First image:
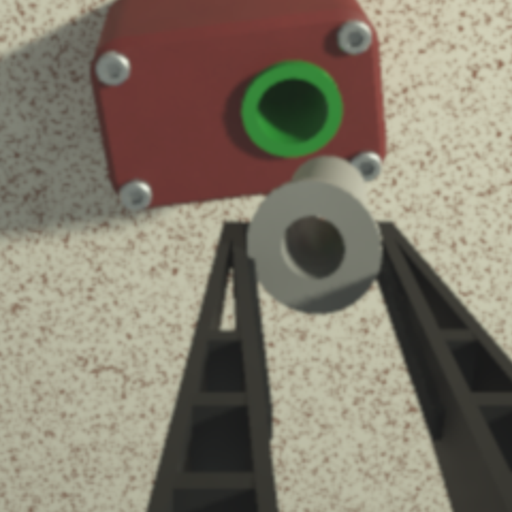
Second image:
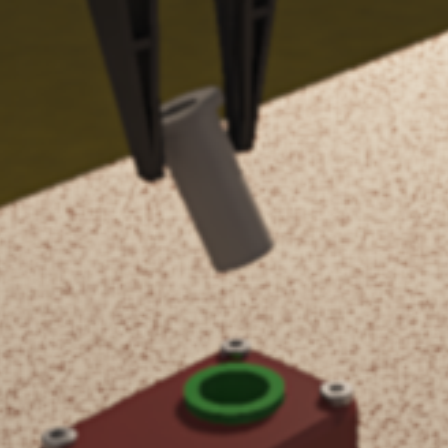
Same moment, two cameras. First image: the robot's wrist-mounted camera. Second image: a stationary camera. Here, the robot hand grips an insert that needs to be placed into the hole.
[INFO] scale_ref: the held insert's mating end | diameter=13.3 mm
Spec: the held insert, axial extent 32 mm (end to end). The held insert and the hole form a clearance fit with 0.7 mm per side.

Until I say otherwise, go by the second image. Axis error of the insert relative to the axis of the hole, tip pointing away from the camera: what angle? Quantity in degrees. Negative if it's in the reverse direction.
-7
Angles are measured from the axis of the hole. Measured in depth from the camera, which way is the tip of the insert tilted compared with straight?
Toward the camera
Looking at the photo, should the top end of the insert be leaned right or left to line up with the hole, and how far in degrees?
Right, 20°
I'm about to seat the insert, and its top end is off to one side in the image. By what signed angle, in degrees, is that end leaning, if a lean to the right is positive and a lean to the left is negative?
-20°
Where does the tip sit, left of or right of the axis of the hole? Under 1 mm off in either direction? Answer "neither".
right
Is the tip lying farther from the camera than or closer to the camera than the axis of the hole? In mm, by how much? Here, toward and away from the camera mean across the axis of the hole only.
closer, 0.2 mm
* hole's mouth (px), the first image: (292, 111)
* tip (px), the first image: (327, 194)
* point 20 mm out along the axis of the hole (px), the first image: (305, 158)
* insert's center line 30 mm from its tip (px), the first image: (314, 242)
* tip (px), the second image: (244, 256)
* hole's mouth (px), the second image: (234, 387)
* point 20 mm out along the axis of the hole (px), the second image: (228, 299)
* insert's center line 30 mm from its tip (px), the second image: (182, 119)
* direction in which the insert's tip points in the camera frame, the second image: [0.41, 0.88, 0.24]
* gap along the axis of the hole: 29.2 mm
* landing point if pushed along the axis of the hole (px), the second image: (251, 387)
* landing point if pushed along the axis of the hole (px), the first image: (305, 121)
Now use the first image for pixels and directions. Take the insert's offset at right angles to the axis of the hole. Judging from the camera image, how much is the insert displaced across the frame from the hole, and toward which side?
2.1 mm toward the right
